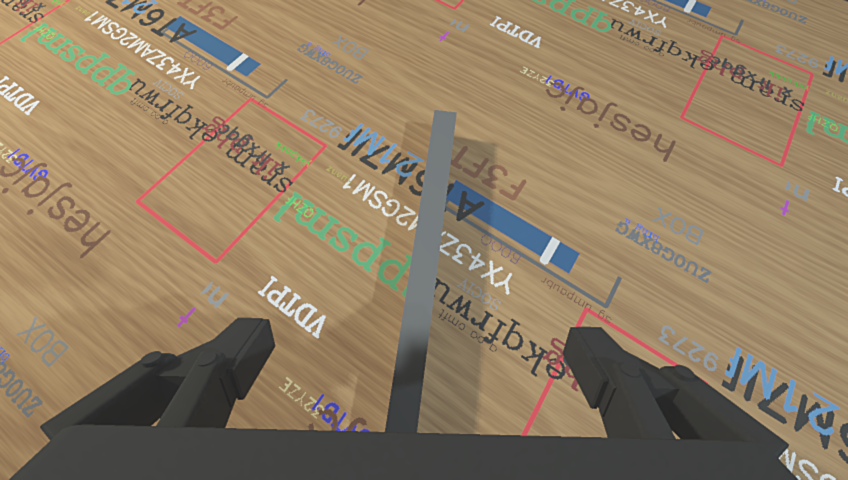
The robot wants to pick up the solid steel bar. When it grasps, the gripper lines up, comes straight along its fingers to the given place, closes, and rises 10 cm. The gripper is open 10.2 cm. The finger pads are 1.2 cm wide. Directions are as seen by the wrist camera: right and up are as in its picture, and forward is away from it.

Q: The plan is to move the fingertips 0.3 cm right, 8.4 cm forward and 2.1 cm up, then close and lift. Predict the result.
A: It's held firmly, and lifts cleanly.

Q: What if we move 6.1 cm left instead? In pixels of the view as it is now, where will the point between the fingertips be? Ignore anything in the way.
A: (243, 335)

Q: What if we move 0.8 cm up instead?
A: (419, 312)

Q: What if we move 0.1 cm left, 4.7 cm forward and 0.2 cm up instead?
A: (419, 302)

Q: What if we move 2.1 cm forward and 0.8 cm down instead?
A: (420, 339)

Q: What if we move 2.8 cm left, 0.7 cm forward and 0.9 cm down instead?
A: (344, 353)

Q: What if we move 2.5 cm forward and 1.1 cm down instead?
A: (420, 344)
